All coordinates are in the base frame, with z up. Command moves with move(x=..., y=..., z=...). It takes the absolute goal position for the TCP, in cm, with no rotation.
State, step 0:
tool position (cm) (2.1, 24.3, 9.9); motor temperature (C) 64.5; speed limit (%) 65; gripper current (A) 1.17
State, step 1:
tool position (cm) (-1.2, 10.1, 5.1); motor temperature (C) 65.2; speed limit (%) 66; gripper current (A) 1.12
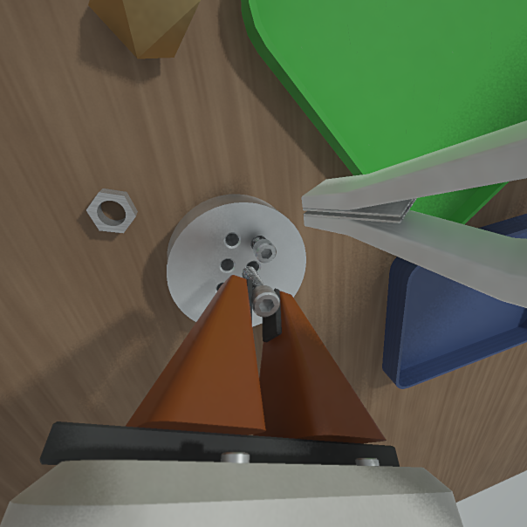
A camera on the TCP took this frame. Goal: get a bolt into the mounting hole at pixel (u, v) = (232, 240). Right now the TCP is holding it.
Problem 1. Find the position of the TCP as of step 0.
(2.1, 24.3, 9.9)
